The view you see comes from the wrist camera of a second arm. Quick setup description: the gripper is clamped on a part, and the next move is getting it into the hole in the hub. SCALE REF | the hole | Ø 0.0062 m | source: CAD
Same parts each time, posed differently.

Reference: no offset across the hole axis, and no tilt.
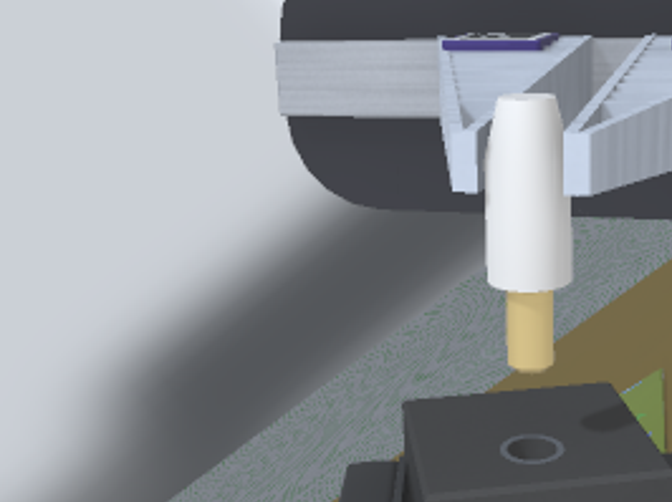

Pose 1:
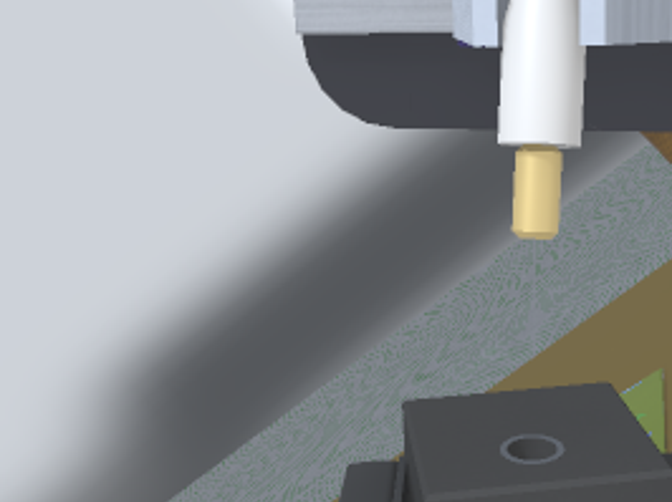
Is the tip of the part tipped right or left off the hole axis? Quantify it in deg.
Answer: 4° left

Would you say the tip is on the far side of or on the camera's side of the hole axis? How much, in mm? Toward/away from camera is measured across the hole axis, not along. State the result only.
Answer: 3.8 mm to the far side

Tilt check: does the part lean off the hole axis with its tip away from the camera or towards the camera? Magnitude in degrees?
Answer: 13° towards
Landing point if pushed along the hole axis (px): (537, 435)

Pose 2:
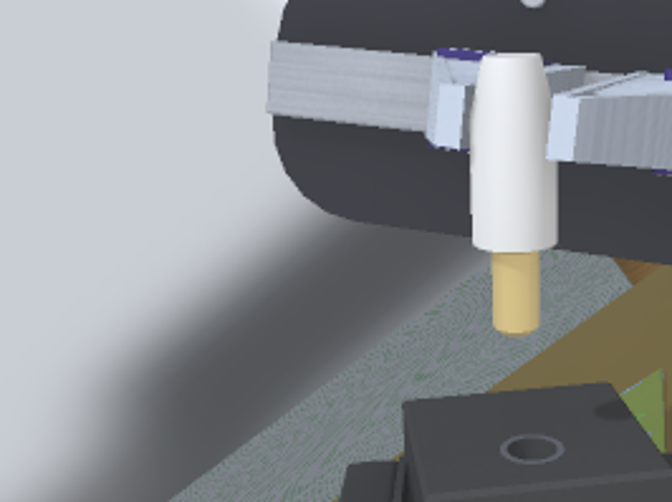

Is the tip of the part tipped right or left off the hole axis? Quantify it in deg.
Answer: 0°

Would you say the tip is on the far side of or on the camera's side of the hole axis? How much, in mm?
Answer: 0.4 mm to the far side

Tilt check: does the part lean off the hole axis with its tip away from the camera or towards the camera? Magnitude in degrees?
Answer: 0°
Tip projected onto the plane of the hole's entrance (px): (518, 447)

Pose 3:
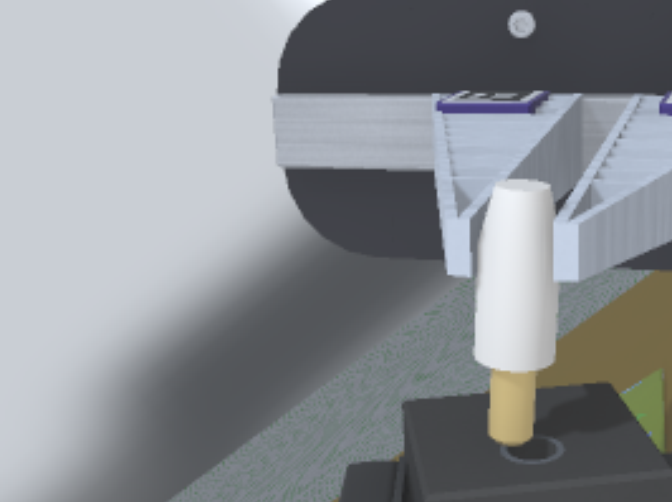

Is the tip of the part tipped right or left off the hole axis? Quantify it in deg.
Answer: 4° left

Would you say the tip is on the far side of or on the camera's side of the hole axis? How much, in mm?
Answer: 2.2 mm to the far side

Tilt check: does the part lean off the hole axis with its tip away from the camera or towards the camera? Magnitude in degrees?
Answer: 0°
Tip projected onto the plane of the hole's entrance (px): (510, 441)
